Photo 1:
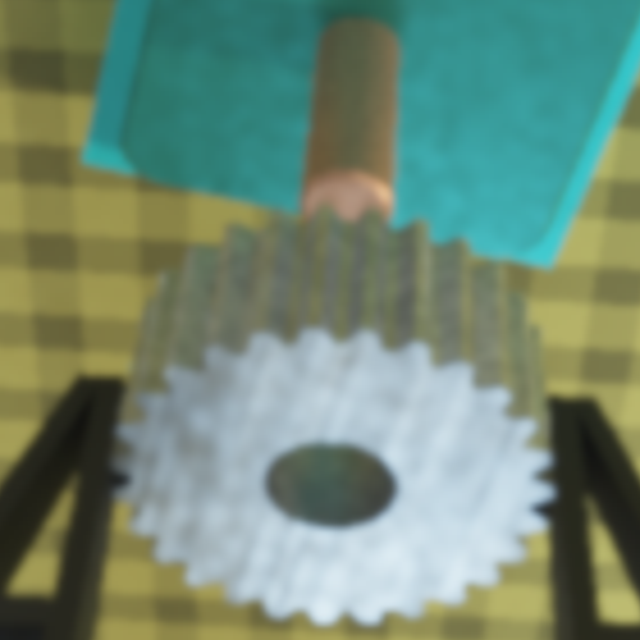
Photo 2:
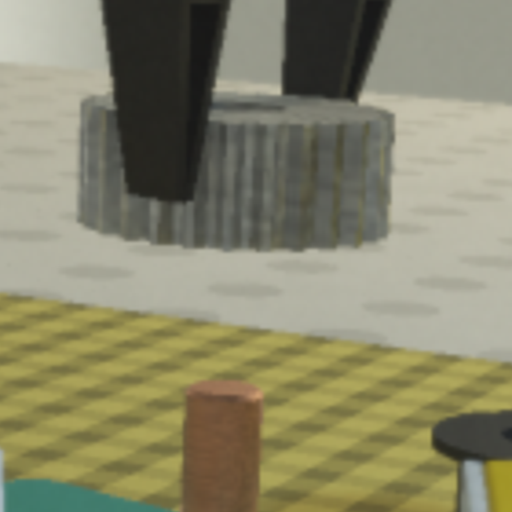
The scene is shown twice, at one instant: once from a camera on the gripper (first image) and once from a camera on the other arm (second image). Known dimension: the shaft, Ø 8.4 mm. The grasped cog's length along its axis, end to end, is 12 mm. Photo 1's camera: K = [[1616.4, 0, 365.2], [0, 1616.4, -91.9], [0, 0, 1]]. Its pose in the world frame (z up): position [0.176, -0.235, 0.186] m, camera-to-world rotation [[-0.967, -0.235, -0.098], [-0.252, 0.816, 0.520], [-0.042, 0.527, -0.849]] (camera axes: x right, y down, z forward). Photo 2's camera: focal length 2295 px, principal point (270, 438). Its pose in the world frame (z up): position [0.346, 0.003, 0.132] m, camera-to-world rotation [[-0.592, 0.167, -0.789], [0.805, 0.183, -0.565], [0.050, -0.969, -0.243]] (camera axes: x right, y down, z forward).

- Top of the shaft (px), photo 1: (346, 210)
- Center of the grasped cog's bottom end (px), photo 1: (340, 357)
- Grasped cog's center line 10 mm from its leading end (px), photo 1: (333, 459)
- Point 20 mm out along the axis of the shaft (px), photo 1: (332, 386)
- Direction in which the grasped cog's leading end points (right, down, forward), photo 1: [0.04, -0.53, 0.85]
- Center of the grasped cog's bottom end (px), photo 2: (233, 226)
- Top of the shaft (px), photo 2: (224, 387)
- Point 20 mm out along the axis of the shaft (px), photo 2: (233, 198)
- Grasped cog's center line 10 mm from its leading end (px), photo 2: (237, 129)
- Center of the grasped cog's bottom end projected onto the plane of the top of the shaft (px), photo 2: (225, 386)
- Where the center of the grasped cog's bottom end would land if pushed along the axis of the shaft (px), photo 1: (351, 210)

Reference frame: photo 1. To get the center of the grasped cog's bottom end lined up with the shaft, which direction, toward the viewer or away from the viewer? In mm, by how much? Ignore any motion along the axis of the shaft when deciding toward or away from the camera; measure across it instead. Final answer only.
0 mm

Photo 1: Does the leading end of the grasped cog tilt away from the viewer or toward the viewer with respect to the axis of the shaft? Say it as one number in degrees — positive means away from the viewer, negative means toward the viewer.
0

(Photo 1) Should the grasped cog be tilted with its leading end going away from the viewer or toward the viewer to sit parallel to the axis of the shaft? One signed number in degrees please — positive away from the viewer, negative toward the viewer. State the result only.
0
